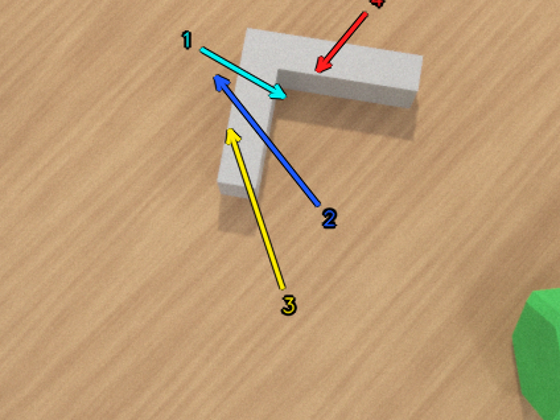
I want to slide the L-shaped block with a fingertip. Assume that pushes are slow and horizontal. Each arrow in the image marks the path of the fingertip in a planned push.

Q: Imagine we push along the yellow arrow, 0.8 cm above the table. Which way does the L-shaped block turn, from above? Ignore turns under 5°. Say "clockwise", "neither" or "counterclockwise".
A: clockwise
